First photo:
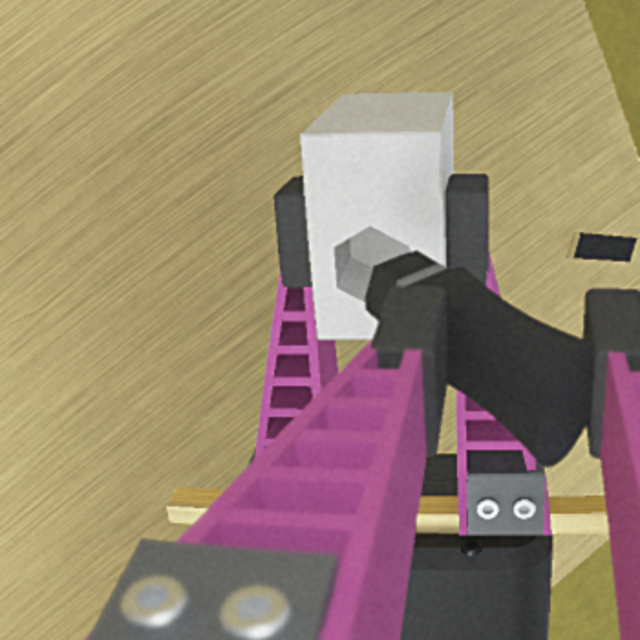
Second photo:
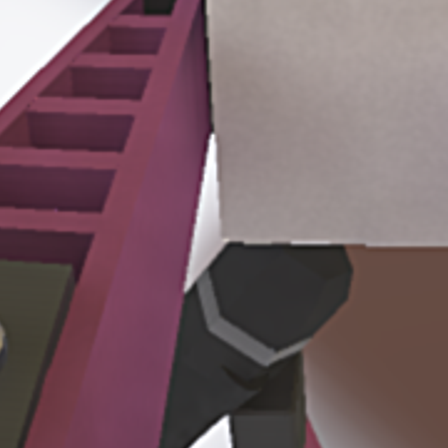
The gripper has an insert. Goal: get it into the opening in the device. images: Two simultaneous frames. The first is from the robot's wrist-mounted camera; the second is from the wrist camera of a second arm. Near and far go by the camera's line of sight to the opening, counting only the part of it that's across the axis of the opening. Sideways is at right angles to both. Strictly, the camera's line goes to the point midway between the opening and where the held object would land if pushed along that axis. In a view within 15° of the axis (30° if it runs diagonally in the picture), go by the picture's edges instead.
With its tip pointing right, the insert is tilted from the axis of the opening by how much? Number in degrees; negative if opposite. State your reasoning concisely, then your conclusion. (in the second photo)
Tip at (313, 242)
30 mm back along its center line: (182, 388)
If it were straight, that would be at (315, 419)
The difference has a component of 131.9 px left
At about 7.77 px/mm, that's 131.9 / 7.77 = 17.0 mm
Its rear end leans asin(17.0 / 30) = 35° that way, so its tip points right
=> 35
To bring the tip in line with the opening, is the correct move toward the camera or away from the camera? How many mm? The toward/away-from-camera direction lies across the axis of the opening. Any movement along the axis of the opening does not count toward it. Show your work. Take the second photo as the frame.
The second photo: tip at (313, 242), opening at (364, 156)
The first photo: tip at (393, 285), opening at (372, 267)
Let g be the gap along the axis, d the offset away from the second photo's camera, and s the offset to the right in the second photo
s ≈ -5.6 mm
In the second photo it looks 10.0 mm out along the axis: 0.83 g - 0.56 d - 0.02 s = 10.0
In the first photo it looks 1.6 mm out along the axis: 0.39 g - 0.86 d + 0.33 s = 1.6
Solving: g = 13.3 mm, d = 2.0 mm
=> 2.0 mm toward
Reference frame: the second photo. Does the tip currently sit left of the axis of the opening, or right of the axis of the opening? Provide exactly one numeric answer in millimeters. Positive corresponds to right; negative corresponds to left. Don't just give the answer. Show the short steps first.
Tip at (313, 242), opening at (364, 156)
Gap along the axis ≈ 13.4 mm
Pushed straight in, it lands at (311, 145)
Its miss has a component of 52.5 px left
Scale that way ≈ 9.36 px/mm
Offset = 52.5 / 9.36 = 5.6 mm
=> -5.6
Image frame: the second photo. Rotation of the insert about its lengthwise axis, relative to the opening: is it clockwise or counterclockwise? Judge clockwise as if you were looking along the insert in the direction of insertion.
clockwise
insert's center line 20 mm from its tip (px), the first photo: (454, 327)
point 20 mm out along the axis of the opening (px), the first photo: (356, 311)
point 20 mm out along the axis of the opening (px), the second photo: (361, 297)
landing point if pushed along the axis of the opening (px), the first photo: (401, 257)
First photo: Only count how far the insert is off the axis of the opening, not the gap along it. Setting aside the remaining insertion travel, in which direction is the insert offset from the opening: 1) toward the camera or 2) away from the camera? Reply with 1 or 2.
1
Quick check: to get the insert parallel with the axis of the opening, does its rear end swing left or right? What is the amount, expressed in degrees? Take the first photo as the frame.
32° left
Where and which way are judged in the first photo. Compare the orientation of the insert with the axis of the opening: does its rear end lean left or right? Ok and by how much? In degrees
32° right
